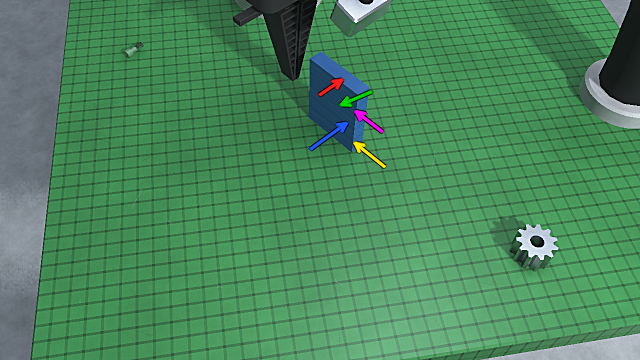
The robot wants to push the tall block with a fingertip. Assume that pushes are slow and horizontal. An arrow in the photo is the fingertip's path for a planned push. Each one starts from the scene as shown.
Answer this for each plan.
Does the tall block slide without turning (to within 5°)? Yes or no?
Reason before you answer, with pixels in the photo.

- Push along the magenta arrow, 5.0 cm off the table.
Center of mass: [336, 103]
Path: [381, 131] to [356, 111]
The line of the push goes through the center of mass.
That leaves almost no lever to turn it.
Answer: Yes

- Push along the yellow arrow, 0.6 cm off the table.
Center of mass: [336, 103]
Path: [384, 166] to [355, 143]
The line of the push goes through the center of mass.
That leaves almost no lever to turn it.
Answer: Yes
